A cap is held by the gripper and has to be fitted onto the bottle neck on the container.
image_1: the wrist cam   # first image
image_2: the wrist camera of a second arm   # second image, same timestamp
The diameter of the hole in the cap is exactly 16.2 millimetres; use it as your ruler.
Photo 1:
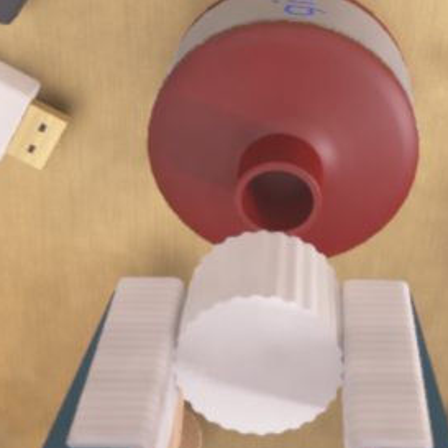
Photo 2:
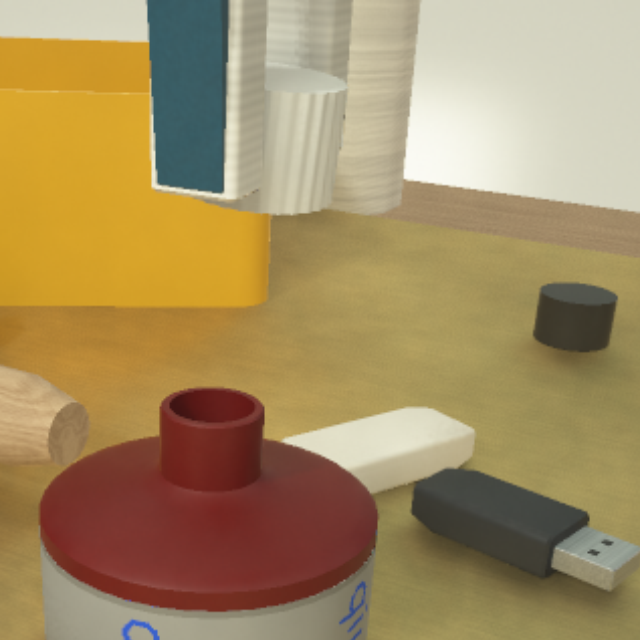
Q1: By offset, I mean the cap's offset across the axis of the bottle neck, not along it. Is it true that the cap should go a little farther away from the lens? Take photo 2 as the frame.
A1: Yes

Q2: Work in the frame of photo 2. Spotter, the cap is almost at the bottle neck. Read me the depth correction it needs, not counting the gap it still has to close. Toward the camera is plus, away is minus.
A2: -2.6 mm

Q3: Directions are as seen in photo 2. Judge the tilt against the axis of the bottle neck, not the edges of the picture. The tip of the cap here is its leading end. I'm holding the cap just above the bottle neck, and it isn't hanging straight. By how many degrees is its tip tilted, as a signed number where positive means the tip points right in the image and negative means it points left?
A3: -4.3°

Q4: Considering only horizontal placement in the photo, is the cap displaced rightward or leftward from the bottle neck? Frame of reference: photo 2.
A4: It's displaced rightward.

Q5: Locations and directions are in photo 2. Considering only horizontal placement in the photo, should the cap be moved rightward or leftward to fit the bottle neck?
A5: It should be moved leftward.

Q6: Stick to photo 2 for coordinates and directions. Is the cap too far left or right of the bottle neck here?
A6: right

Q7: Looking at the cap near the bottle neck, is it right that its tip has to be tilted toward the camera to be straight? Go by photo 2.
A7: Yes

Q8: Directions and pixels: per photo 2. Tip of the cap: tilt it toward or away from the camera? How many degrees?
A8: Toward, 3.5°
